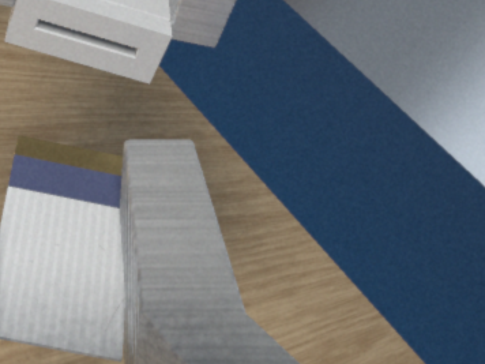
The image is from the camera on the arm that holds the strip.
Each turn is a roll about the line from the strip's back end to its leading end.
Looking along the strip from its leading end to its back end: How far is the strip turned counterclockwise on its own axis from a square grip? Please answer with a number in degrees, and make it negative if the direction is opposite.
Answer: 10
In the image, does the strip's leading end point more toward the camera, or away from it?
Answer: away
